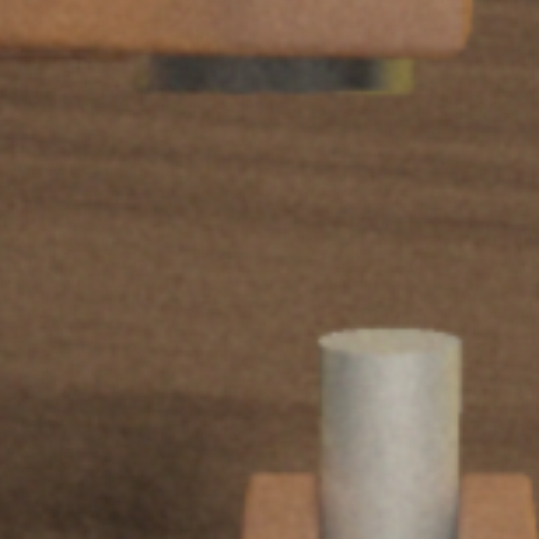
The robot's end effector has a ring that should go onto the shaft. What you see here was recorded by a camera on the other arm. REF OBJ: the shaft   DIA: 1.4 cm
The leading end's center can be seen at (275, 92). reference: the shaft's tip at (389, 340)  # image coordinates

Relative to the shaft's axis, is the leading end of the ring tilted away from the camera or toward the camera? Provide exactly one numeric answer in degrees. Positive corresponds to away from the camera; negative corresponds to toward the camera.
0

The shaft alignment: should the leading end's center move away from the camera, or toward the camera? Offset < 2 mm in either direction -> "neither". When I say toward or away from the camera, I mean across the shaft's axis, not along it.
Away

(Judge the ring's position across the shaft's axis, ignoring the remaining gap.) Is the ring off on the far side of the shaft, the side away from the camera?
No

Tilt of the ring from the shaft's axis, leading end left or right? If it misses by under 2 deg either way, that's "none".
none
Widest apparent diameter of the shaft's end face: 141 px
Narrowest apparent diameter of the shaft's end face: 26 px
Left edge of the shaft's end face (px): (318, 341)
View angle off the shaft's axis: 79 deg
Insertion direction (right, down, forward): [-0.01, 0.96, 0.27]
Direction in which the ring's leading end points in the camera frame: [-0.01, 0.96, 0.27]
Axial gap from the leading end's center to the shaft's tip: 24 mm
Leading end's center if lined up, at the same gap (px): (390, 93)
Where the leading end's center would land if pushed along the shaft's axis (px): (280, 353)
